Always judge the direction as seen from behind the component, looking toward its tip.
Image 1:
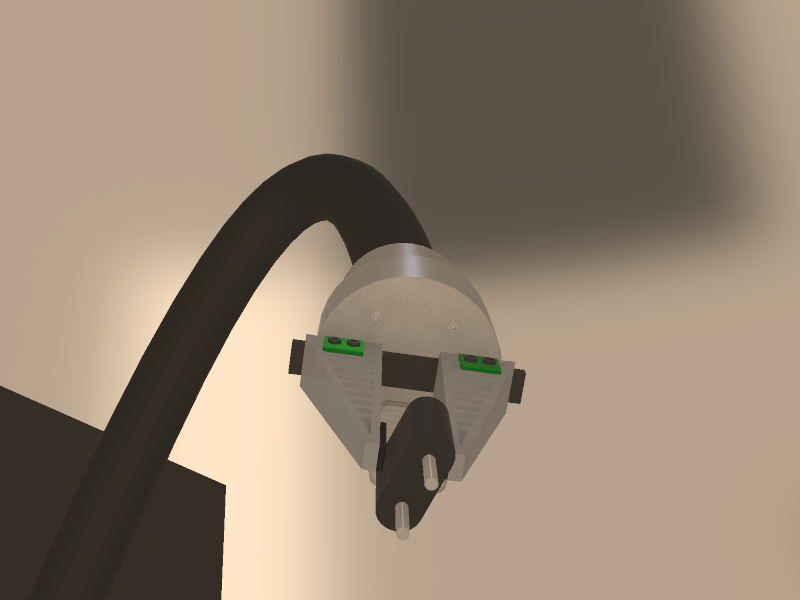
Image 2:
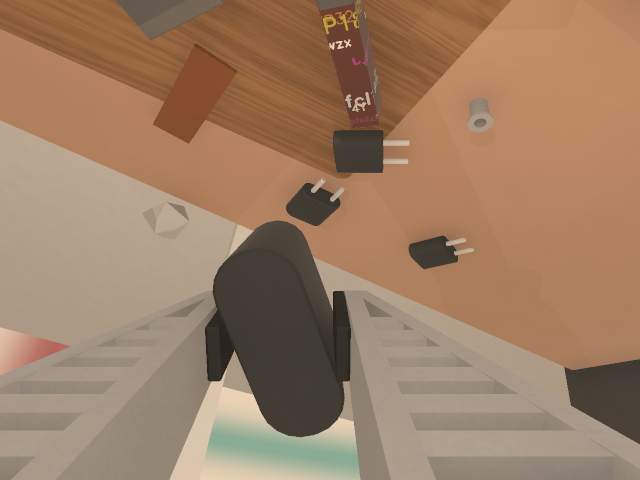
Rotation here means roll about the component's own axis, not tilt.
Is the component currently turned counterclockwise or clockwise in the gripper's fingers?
counterclockwise
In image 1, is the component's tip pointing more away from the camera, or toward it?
toward
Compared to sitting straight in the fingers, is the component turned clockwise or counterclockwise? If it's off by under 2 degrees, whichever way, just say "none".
counterclockwise
